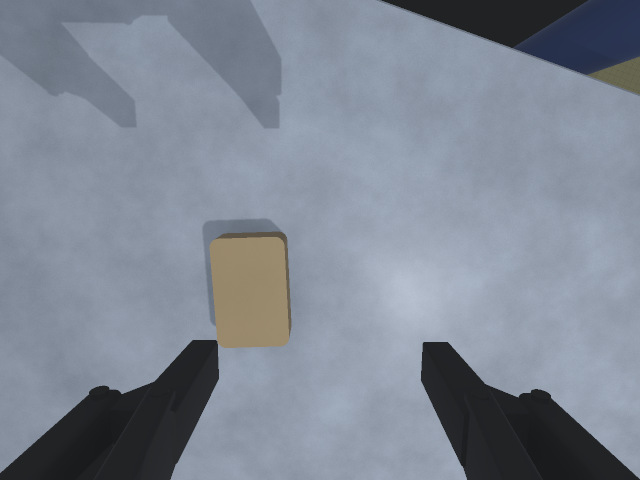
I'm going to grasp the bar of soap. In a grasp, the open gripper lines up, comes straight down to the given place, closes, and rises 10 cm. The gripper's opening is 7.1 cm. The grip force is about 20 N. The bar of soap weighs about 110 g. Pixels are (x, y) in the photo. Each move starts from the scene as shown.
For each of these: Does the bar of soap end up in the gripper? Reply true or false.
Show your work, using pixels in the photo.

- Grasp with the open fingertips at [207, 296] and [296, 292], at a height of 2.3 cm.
Way in: clear.
The fingers overlap it by 0.3 cm from their tips.
Width at the pads: 5.7 cm
Once gripped, the pads press on it head-on.
Weight: about 110 g
Center of mass: [252, 288], 0.2 cm horizontally from the middle of where it's gripped
The pads can hold that.
Answer: true

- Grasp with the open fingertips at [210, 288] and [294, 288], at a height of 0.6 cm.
Way in: clear.
The fingers overlap it by 2.0 cm from their tips.
Width at the pads: 5.8 cm
Once gripped, the pads press on it head-on.
Weight: about 110 g
Center of mass: [252, 288], 0.2 cm horizontally from the middle of where it's gripped
The pads can hold that.
Answer: true
